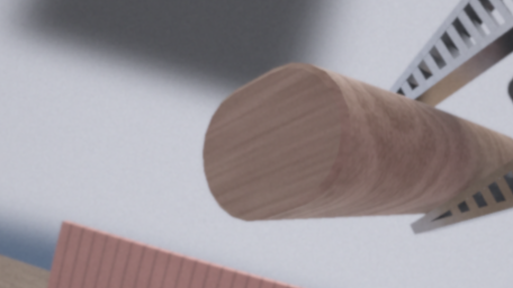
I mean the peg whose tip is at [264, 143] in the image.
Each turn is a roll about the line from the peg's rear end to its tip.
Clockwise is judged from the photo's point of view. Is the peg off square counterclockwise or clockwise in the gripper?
clockwise
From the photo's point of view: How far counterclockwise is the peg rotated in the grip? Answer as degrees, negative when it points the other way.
-15
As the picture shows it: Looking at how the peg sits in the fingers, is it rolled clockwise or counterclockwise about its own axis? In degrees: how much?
clockwise, 15°
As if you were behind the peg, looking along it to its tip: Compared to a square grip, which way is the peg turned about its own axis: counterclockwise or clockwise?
counterclockwise
